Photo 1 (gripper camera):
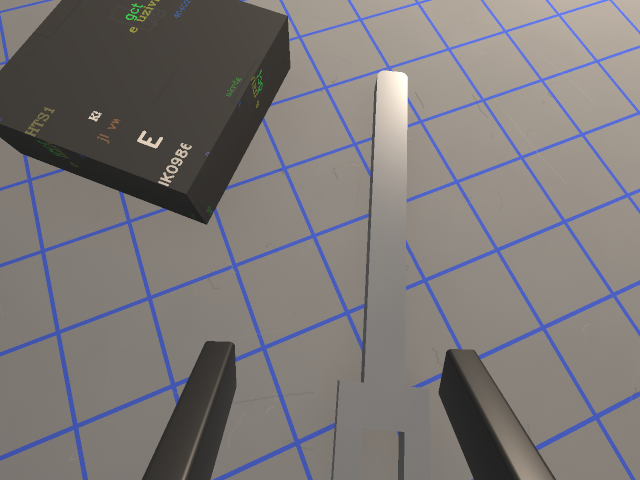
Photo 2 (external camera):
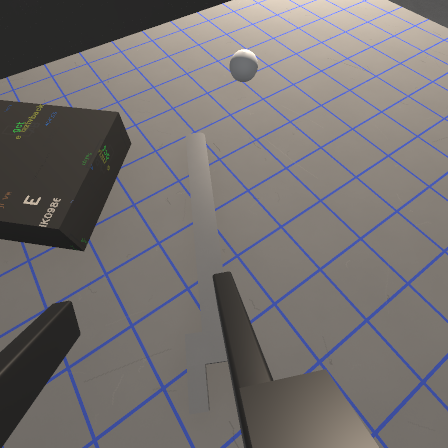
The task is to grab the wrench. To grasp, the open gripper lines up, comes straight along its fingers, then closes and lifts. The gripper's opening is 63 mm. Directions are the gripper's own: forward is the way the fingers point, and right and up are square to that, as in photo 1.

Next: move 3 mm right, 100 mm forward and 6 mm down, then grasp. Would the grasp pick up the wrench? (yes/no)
no
